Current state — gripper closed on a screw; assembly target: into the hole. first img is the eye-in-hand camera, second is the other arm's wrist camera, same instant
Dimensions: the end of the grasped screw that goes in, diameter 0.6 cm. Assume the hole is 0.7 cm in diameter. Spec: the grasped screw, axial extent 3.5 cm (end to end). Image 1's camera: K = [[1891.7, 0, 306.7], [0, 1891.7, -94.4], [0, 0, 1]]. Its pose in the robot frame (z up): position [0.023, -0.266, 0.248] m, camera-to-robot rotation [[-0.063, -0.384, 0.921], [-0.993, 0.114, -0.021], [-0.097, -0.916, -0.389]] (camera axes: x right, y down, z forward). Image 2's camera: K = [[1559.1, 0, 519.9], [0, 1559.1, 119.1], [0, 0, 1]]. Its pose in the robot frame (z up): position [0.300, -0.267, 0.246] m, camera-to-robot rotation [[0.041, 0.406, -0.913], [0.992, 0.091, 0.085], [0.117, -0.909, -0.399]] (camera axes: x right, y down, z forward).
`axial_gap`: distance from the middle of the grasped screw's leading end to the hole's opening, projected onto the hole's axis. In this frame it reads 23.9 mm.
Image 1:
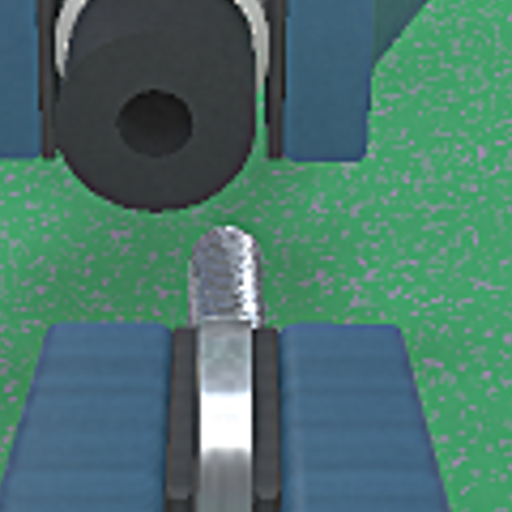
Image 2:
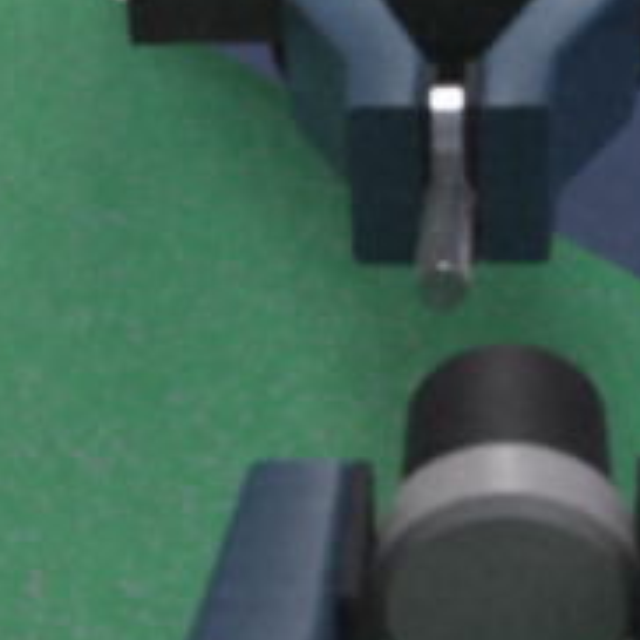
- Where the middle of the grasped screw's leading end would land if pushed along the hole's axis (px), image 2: (433, 425)
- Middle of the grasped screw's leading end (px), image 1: (226, 257)
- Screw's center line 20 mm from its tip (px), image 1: (224, 403)
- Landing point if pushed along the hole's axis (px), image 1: (228, 122)
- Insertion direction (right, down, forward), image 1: [-0.03, -0.35, 0.93]
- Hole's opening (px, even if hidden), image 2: (506, 427)
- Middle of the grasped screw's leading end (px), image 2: (442, 289)
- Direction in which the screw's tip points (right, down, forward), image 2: [0.01, 0.44, -0.90]
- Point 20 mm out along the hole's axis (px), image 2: (506, 310)
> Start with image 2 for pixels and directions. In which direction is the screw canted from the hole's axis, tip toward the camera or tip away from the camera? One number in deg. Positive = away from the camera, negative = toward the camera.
0
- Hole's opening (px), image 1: (155, 124)
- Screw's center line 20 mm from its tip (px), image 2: (448, 199)
